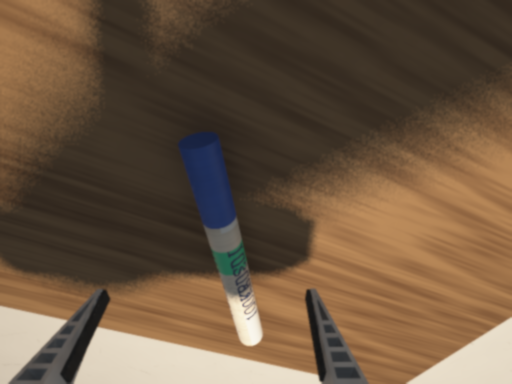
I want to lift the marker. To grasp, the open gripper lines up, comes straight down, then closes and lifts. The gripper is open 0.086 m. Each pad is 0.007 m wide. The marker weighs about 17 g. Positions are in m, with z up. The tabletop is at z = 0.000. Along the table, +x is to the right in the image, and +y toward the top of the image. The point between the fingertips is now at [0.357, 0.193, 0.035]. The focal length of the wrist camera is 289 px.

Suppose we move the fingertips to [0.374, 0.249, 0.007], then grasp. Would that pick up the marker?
Yes

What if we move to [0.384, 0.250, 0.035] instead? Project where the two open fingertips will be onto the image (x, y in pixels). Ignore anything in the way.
[141, 181] and [403, 182]

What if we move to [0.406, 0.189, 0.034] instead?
[221, 296] and [411, 296]

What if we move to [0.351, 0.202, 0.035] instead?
[87, 280] and [292, 279]
